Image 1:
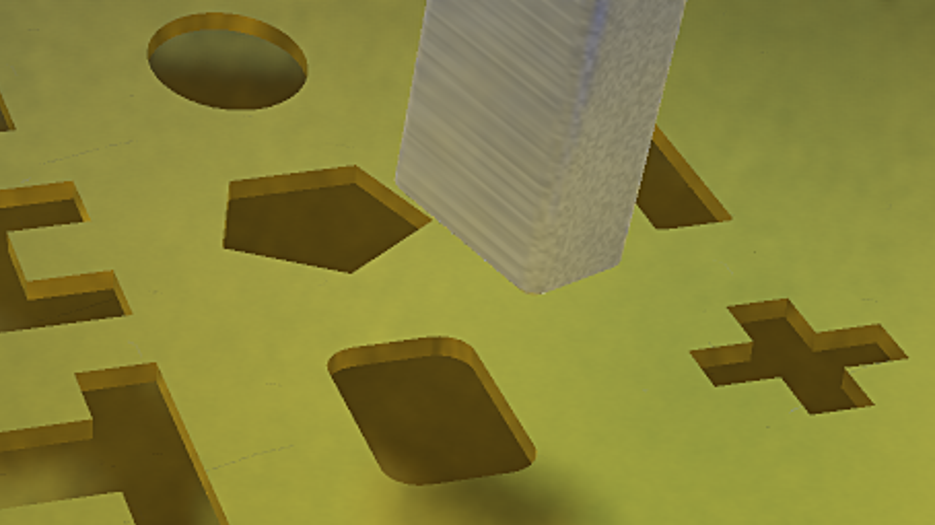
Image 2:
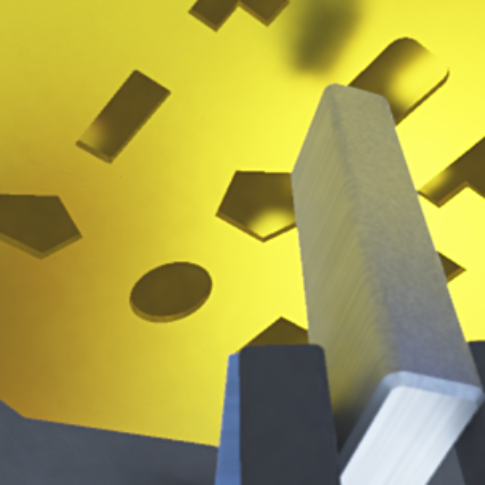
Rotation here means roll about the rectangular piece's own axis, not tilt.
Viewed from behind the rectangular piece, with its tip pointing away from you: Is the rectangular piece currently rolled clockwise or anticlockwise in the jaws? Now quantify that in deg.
Clockwise, 18 degrees
